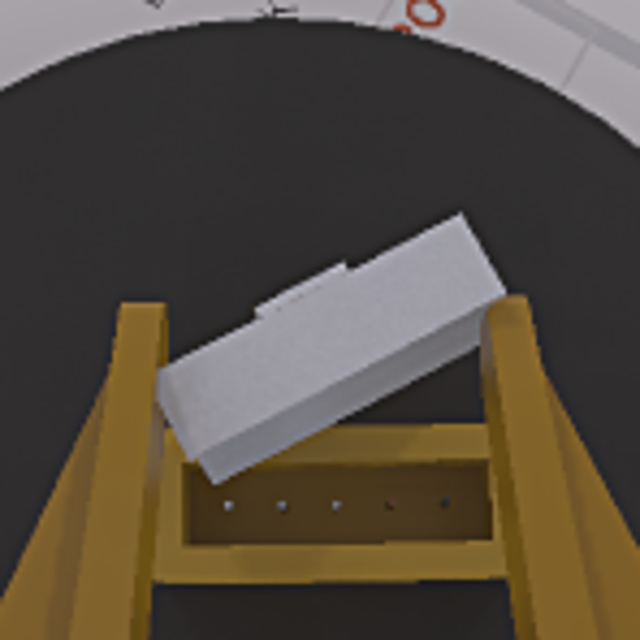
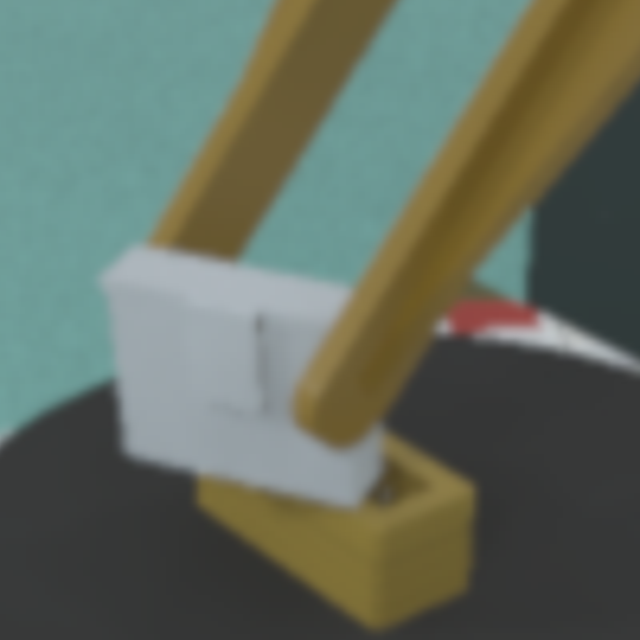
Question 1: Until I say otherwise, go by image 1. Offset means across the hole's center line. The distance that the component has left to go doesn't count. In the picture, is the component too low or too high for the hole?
It's too high in the picture.
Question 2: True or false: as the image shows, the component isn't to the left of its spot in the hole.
False
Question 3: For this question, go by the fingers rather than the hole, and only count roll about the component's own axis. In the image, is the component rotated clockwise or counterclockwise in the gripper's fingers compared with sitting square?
counterclockwise
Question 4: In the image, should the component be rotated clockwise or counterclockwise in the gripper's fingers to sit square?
clockwise
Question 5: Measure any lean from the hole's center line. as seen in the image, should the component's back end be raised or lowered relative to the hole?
it should be lowered.
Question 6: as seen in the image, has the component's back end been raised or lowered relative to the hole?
it's been raised.
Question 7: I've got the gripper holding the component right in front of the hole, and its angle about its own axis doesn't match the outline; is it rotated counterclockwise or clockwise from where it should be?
It's rotated 27° counterclockwise from where it should be.
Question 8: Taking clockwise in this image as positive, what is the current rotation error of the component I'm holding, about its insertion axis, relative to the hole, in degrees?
-27°
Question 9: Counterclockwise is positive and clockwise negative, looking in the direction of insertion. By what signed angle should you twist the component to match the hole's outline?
-27°
